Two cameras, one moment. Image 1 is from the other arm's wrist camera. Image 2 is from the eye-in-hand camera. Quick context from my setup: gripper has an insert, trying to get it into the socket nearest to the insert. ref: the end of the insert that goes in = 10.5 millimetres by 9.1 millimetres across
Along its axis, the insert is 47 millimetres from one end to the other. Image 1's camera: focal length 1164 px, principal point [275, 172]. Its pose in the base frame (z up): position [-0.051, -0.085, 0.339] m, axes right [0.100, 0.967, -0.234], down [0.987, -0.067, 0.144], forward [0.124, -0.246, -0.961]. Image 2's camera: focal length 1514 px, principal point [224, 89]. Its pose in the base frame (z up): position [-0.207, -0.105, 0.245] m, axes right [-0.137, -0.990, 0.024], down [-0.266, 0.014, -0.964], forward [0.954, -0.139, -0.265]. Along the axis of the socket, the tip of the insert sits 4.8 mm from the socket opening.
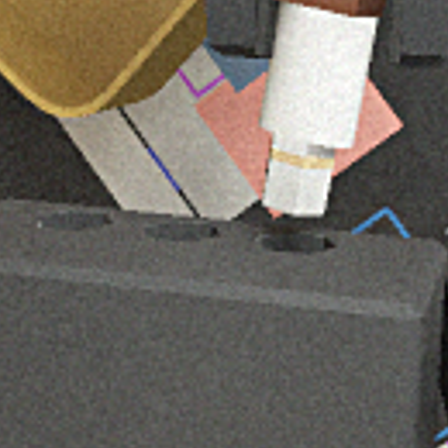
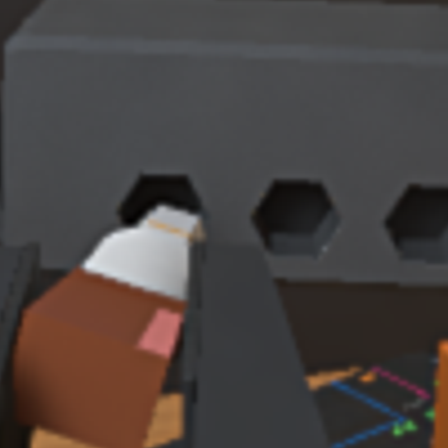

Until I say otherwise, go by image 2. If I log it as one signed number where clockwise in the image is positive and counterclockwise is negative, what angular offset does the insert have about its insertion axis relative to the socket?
13°
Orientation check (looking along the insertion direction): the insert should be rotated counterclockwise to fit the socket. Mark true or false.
True
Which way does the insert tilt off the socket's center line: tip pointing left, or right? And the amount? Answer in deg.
right, 8 deg
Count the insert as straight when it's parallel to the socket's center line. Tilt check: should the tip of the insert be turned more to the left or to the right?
left
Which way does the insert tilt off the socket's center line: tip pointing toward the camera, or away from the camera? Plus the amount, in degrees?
toward, 2 deg
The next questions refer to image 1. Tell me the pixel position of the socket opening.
[296, 242]
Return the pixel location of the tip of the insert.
[291, 205]
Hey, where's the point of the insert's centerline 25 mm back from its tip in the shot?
[322, 39]
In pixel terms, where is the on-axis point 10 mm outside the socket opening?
[298, 175]
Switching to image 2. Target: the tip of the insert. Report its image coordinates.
[171, 242]
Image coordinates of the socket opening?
[162, 214]
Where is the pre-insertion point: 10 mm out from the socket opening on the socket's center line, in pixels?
[158, 237]
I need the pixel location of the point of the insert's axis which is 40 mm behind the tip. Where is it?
[98, 360]
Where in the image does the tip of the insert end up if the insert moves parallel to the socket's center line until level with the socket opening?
[173, 231]
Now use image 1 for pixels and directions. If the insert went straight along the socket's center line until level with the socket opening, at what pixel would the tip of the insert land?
[290, 237]
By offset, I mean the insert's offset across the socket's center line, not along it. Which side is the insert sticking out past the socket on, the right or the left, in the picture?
left
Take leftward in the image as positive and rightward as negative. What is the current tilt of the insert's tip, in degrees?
8°
